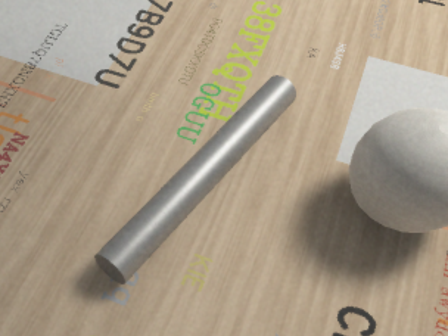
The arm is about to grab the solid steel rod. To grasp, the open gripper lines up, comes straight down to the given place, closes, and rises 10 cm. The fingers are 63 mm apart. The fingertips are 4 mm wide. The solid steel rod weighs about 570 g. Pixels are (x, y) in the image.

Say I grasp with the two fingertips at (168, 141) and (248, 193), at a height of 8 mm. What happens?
It's held firmly, and lifts cleanly.
